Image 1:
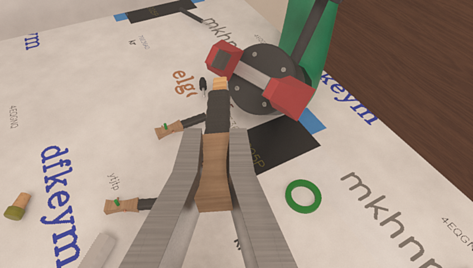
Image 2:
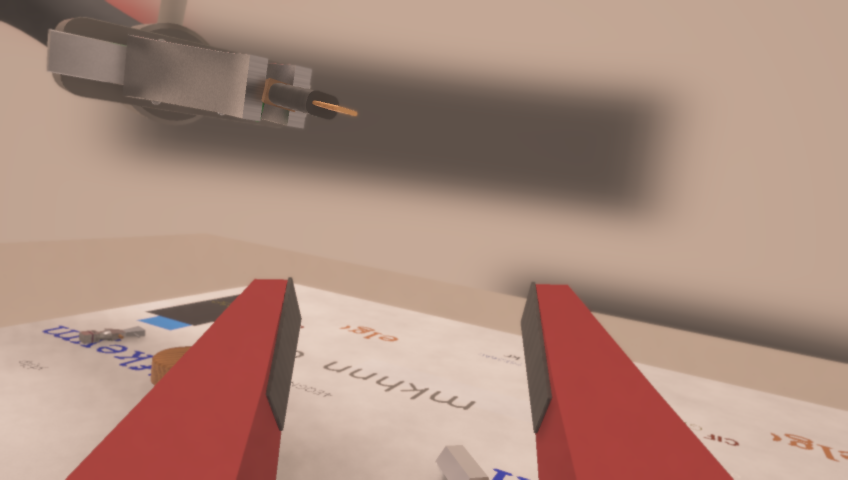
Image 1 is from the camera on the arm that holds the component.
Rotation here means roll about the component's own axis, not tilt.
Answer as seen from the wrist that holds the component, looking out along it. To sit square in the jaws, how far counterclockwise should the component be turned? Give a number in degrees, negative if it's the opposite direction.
-6
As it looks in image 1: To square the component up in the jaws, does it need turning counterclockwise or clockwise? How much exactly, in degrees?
6° clockwise
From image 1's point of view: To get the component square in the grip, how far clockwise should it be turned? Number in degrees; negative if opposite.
6
